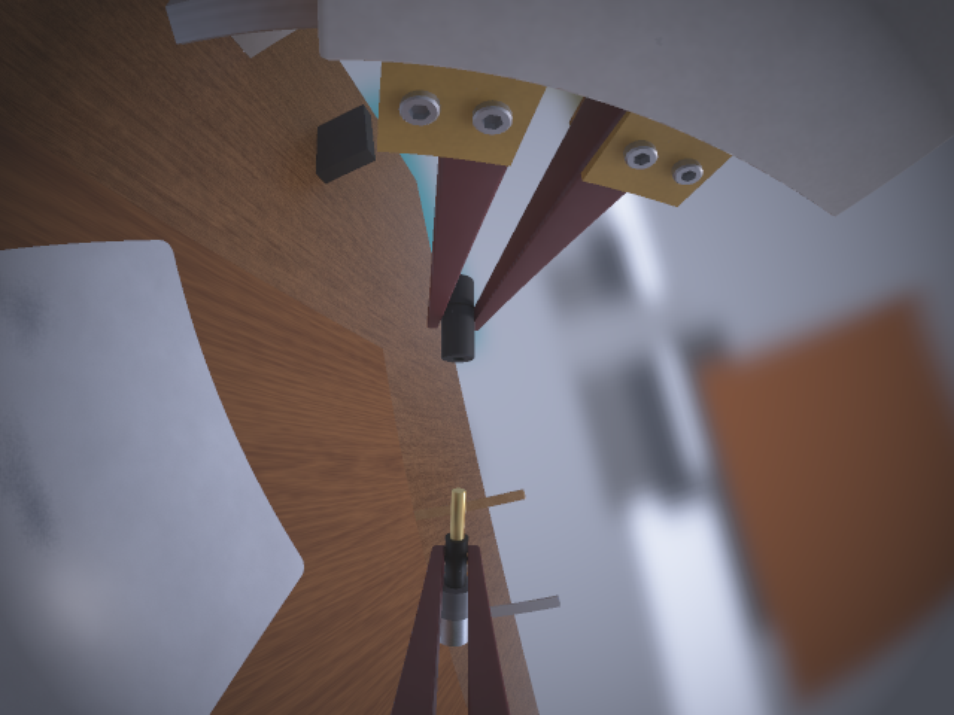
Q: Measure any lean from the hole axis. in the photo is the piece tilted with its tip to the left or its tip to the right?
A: right

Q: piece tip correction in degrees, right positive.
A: -3

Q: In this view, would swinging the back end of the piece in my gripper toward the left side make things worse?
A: Yes

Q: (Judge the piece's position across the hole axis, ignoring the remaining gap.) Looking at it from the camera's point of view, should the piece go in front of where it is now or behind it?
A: behind

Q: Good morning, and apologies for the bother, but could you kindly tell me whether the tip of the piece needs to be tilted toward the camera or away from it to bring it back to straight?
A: Away
